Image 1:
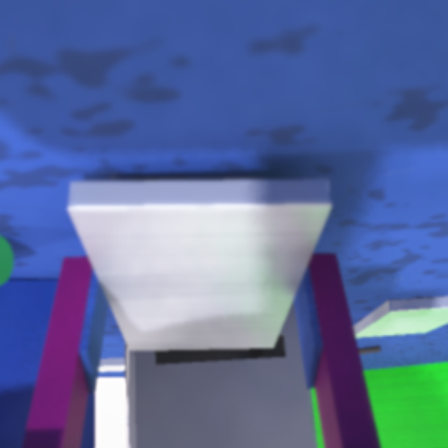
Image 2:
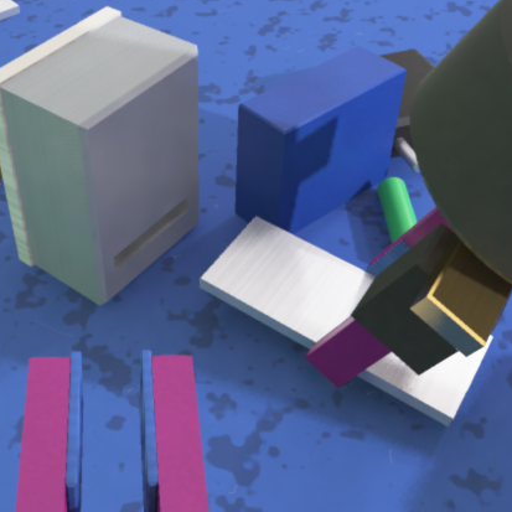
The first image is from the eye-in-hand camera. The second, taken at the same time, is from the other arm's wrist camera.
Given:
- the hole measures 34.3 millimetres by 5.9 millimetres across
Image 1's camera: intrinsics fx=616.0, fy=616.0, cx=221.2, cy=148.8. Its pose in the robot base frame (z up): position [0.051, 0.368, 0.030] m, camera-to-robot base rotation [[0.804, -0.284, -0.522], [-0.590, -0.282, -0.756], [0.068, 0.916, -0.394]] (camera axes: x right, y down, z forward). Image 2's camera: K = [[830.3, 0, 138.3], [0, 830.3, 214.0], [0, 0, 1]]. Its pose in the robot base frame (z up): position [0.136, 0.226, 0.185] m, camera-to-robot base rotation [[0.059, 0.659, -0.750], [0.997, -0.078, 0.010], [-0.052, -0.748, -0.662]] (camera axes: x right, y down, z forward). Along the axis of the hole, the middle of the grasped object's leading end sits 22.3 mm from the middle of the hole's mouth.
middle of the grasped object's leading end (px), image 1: (201, 340)
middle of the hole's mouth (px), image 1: (221, 349)
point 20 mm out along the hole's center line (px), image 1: (233, 339)
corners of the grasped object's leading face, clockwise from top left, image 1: (130, 333), (272, 331), (273, 348), (129, 350)
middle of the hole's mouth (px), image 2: (152, 232)
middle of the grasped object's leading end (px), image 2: (228, 250)
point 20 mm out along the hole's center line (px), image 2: (205, 261)
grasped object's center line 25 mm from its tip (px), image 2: (304, 290)
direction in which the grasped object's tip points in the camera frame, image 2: [-0.82, -0.44, 0.37]
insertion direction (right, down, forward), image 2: [-0.75, -0.41, 0.52]
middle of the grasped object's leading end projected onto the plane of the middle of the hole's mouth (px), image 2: (169, 218)
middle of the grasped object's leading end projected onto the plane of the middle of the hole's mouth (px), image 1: (192, 351)
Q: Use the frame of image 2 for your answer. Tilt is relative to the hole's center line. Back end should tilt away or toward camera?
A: toward
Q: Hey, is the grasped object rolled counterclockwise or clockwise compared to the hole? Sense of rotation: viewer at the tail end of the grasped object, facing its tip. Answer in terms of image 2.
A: clockwise
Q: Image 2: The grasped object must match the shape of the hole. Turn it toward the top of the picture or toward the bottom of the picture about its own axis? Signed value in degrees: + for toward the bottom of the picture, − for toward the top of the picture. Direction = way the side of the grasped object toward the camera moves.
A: 3
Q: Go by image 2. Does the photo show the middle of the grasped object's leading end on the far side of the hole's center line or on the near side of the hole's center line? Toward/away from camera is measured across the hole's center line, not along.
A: far side
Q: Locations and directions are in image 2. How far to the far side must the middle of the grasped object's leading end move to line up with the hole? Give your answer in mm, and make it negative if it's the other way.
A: -4.8
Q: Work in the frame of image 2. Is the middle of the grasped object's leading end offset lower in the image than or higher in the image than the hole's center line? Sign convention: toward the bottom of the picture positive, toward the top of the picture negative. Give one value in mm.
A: -6.0
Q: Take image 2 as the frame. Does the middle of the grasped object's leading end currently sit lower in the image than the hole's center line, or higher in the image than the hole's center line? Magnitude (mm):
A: 6.0 mm higher
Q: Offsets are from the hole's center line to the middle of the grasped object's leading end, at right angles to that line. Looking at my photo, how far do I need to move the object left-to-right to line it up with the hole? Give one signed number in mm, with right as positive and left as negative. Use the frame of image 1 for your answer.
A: +7.6 mm
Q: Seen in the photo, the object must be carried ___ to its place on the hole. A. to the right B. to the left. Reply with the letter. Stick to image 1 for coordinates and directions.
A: A
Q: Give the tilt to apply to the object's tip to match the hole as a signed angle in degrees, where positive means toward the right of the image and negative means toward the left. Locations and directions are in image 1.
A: -7°
